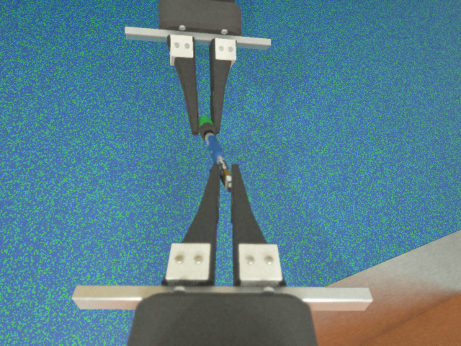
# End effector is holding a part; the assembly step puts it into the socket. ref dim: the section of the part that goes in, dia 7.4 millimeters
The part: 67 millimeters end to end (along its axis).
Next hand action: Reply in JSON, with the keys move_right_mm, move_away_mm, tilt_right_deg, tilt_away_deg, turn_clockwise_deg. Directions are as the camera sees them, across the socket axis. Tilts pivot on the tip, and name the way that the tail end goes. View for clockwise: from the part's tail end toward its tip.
{"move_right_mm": 0.1, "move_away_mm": 0.0, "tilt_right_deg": 0, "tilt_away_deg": 0, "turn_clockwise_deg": 0}
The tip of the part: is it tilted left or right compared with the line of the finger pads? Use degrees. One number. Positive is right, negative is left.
-13
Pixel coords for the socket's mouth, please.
(208, 134)
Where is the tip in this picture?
(209, 137)
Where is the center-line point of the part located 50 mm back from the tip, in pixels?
(223, 171)
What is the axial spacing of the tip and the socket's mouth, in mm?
5 mm
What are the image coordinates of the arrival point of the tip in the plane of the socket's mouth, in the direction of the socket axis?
(208, 134)
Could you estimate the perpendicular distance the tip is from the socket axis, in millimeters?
0 mm
